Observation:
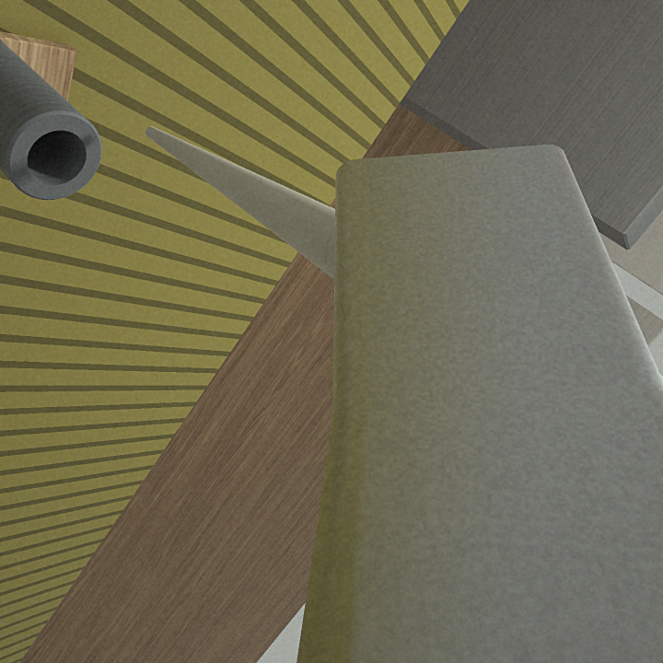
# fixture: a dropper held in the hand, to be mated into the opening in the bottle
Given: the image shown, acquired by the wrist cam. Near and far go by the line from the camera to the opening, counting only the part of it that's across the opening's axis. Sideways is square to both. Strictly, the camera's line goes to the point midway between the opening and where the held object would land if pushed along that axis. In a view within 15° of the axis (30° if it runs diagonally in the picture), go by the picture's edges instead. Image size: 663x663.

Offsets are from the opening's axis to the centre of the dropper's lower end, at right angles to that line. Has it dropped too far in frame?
No
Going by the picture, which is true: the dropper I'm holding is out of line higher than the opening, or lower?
higher
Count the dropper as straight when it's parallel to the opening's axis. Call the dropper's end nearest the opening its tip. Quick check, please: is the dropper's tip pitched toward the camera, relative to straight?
No
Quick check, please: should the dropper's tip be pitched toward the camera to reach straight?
Yes
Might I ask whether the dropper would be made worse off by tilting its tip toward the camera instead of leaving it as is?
No
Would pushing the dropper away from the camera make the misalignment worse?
Yes
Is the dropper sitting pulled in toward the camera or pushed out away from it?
Pushed out away from the camera, 4.1 mm.
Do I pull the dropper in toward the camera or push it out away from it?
Pull it in toward the camera, 4.1 mm.
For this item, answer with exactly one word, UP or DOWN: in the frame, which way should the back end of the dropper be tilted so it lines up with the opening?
DOWN
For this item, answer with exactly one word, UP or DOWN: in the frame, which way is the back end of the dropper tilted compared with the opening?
UP
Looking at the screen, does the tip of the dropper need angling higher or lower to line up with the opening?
Higher
